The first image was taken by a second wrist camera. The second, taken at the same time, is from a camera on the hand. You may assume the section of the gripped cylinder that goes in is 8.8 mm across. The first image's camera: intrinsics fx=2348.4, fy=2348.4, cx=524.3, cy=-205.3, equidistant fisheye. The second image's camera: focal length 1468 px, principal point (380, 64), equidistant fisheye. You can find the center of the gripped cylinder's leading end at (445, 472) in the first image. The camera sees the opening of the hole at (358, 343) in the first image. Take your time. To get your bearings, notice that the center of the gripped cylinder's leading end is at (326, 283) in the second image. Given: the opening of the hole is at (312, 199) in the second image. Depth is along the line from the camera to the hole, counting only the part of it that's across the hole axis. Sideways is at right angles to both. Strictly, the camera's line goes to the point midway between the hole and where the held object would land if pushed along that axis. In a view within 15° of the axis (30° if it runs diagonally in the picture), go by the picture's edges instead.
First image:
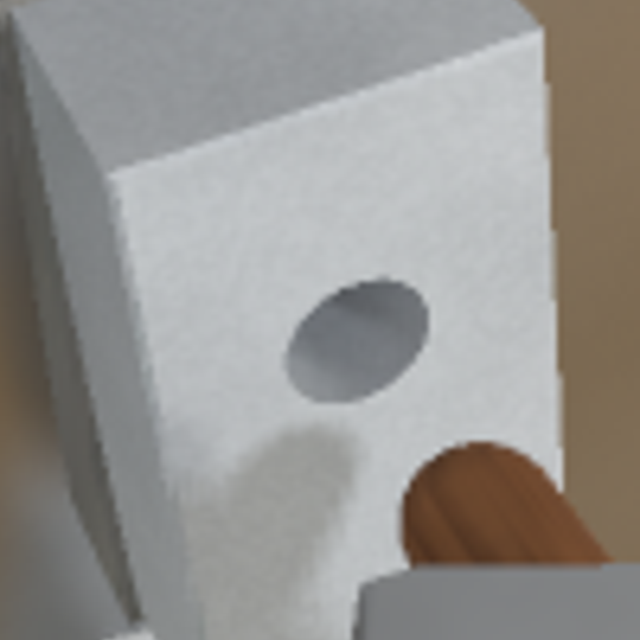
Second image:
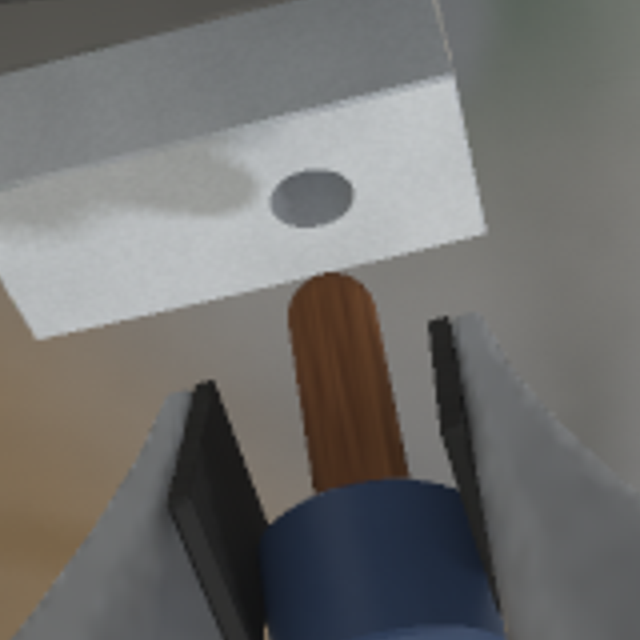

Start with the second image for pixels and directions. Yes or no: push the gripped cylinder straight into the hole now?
Yes. It's lined up and straight, so slide it straight in.
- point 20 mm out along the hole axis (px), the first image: (518, 573)
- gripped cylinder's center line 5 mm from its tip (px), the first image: (487, 532)
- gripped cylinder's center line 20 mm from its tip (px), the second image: (355, 448)
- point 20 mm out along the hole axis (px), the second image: (338, 349)
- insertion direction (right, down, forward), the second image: [-0.16, -0.67, 0.73]
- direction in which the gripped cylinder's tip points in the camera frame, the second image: [-0.16, -0.66, 0.73]
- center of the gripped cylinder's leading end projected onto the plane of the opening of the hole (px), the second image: (311, 198)
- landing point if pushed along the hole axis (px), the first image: (357, 343)
